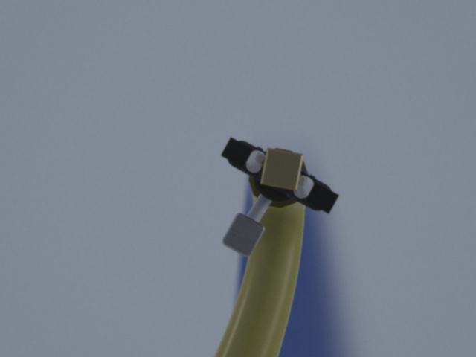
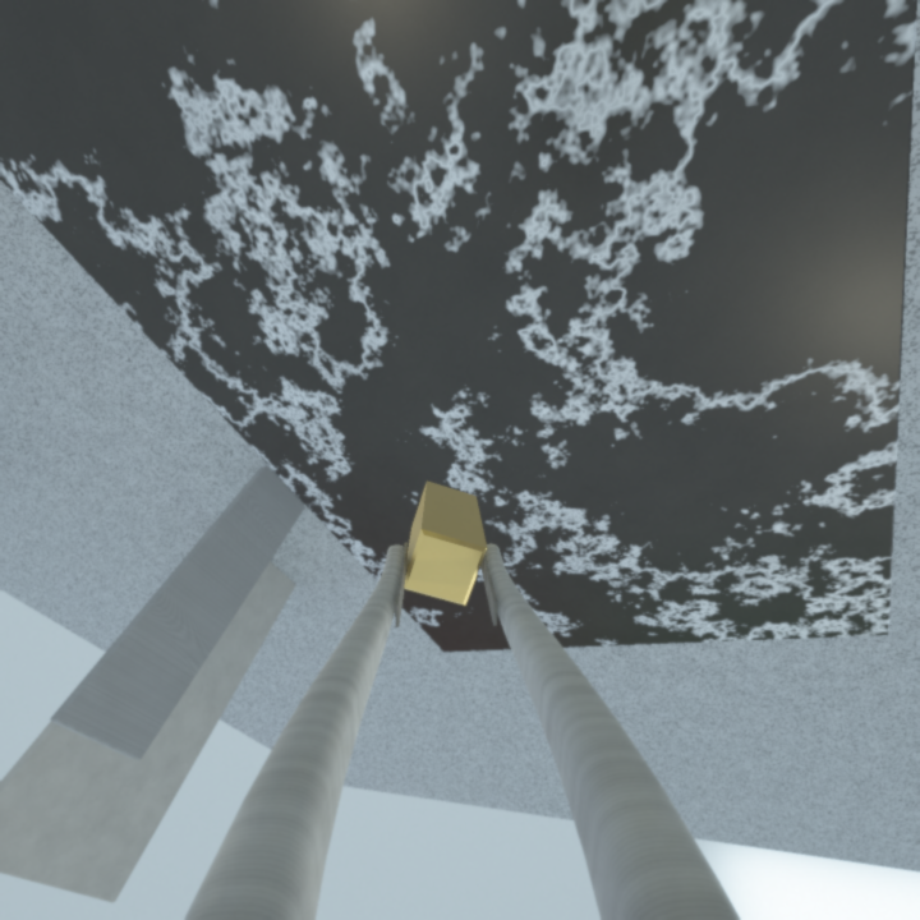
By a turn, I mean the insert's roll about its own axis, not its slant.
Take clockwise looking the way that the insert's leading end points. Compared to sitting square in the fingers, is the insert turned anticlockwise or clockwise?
Clockwise

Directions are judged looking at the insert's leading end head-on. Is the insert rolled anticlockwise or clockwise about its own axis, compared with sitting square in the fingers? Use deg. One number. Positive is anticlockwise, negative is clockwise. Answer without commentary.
+17.7

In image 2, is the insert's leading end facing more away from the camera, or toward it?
Away
